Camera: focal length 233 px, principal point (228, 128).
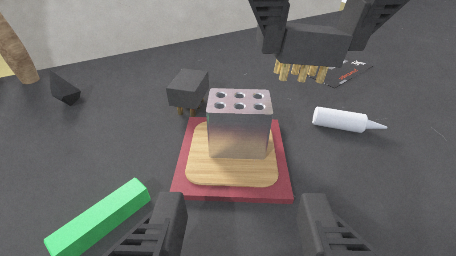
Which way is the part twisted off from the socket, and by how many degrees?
Counterclockwise, 8°
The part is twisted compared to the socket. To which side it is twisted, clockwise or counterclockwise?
Counterclockwise
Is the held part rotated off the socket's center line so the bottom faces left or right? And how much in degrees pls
4° left
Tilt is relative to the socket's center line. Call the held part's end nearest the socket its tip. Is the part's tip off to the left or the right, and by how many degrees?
The left, 4°
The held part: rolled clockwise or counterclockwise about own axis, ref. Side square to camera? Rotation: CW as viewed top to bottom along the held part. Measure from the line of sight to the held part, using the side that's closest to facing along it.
counterclockwise
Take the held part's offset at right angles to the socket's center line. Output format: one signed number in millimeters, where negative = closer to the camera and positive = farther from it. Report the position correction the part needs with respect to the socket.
-18.7
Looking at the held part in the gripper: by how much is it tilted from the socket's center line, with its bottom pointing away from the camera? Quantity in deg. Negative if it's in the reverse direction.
-8
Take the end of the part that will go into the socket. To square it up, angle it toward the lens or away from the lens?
Away from the lens
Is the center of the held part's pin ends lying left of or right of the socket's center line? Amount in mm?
34.2 mm right
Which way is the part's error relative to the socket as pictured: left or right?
Right
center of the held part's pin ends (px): (297, 77)
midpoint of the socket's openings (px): (239, 100)
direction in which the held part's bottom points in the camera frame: [-0.11, 0.83, 0.55]
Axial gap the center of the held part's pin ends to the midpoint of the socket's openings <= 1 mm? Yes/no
no
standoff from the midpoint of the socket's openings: 10.5 mm
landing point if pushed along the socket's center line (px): (294, 91)
